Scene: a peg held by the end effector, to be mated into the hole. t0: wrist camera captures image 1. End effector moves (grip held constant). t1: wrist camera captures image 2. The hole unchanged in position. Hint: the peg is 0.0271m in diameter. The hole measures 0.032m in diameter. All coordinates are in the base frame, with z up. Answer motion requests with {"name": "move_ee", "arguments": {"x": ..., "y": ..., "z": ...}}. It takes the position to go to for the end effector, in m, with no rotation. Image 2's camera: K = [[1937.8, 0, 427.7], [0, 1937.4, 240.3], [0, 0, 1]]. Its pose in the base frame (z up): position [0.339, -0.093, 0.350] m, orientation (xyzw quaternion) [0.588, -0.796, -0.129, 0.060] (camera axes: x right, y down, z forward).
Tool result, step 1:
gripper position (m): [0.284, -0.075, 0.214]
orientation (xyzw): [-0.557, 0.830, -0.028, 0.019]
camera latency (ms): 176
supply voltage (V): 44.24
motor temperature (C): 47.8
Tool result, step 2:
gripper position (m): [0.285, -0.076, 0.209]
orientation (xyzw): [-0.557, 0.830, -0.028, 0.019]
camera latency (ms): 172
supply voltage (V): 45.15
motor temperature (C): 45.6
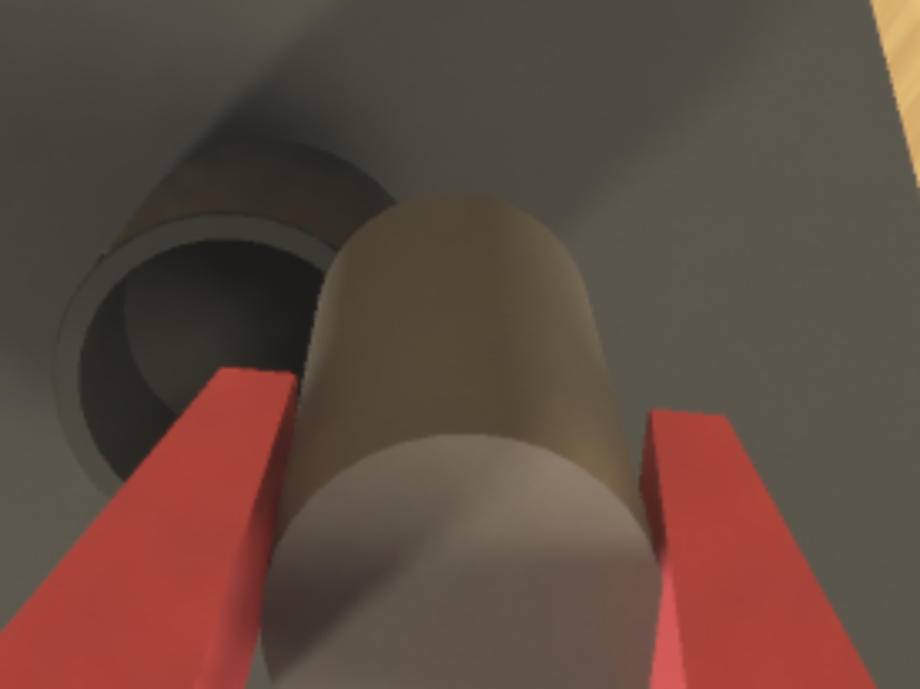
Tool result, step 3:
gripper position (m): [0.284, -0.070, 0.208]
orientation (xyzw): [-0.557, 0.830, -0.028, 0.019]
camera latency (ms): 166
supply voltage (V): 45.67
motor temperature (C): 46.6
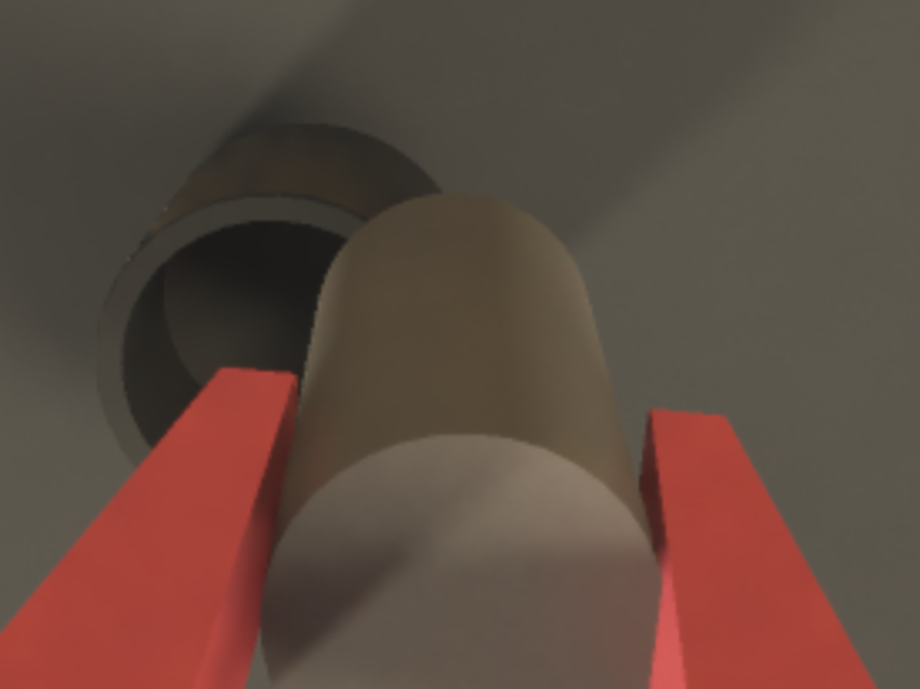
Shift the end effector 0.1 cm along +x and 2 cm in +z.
{"name": "move_ee", "arguments": {"x": 0.285, "y": -0.070, "z": 0.228}}
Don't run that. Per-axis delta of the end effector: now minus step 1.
[0.000, 0.005, -0.006]
